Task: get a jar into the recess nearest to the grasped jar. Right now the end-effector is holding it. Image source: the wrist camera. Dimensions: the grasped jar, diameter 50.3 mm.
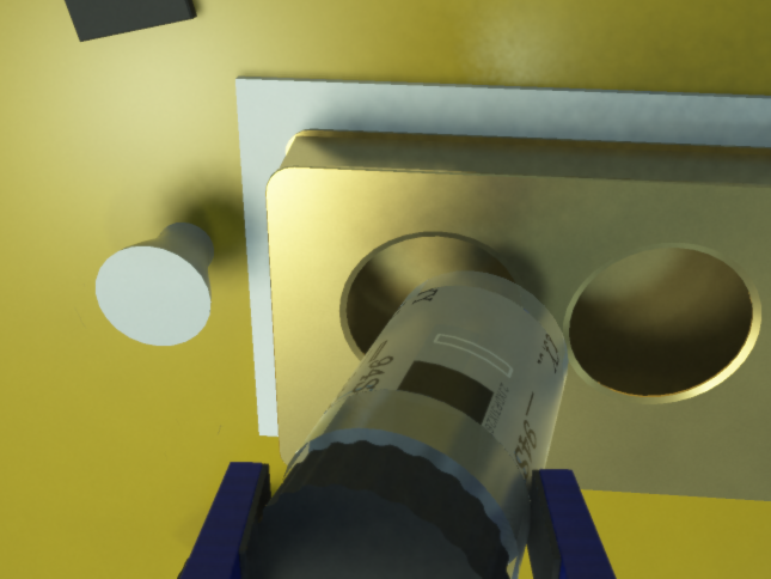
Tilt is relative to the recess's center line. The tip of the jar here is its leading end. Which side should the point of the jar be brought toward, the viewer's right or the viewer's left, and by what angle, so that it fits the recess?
The viewer's left, 17°

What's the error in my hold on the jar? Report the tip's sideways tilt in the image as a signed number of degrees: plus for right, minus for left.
17°

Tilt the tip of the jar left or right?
Left

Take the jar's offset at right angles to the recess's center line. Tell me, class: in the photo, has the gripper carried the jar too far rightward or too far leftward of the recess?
It has carried it too far rightward.

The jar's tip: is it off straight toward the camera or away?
Away, by 4°.

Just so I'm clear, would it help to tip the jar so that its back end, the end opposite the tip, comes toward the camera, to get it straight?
No

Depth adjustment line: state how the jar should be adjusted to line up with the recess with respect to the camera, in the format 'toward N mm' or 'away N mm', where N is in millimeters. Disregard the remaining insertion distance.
toward 5.7 mm

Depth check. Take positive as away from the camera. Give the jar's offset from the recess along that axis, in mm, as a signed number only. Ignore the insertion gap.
+5.7

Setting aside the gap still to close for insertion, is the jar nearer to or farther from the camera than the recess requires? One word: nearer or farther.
farther
